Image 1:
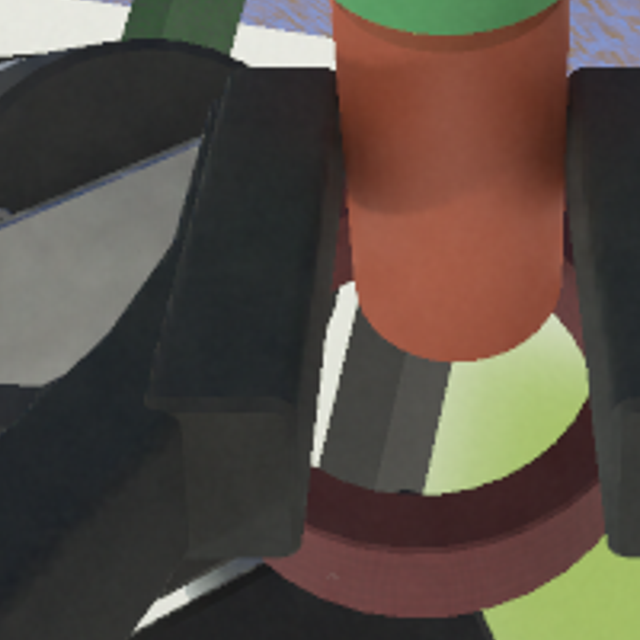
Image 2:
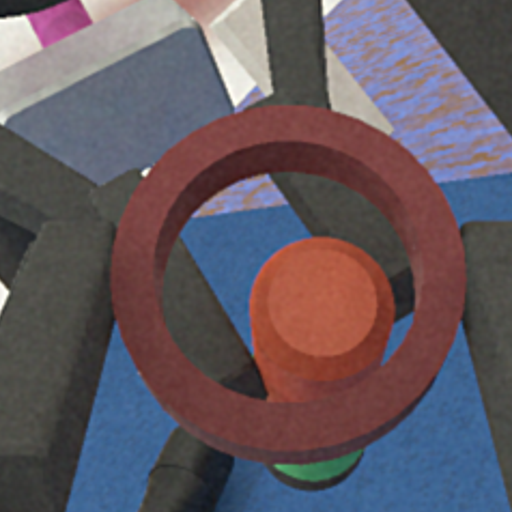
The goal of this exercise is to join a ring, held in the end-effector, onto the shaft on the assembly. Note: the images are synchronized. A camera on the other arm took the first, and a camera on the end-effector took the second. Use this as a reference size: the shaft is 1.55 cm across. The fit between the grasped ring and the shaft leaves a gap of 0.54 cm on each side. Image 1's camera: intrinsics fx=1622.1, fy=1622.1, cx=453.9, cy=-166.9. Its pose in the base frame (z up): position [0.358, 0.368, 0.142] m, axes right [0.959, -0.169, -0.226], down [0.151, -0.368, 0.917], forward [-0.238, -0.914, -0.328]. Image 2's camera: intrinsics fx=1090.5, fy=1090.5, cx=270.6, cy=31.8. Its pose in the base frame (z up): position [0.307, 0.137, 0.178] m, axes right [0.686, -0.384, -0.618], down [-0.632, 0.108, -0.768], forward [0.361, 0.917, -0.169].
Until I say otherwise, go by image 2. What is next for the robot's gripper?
It's lined up and straight, so guide it straight on.
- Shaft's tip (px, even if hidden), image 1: (458, 291)
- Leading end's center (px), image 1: (422, 334)
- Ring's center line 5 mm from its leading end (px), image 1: (424, 375)
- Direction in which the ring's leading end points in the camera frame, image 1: [-0.01, -0.81, -0.59]
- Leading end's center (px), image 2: (288, 289)
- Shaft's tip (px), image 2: (322, 301)
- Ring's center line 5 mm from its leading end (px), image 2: (287, 274)
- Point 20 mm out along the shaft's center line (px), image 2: (328, 235)
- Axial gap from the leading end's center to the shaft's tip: 1.9 mm
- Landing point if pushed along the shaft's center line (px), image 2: (288, 294)
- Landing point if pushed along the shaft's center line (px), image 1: (421, 318)
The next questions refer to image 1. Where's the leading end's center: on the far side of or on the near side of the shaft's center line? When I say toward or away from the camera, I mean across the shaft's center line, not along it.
Near side
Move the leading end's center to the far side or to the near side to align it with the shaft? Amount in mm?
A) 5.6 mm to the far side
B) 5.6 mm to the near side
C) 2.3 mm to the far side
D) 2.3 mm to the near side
C
